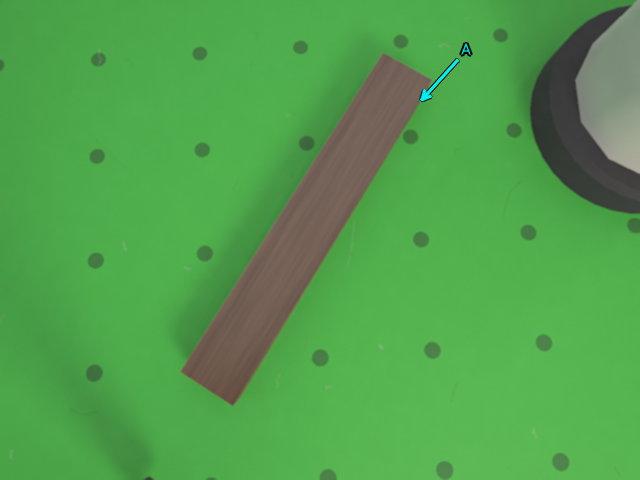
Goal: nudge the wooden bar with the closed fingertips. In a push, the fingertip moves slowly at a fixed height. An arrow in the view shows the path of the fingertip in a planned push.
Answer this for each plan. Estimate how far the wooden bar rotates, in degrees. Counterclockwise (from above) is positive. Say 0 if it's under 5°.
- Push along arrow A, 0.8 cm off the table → 0
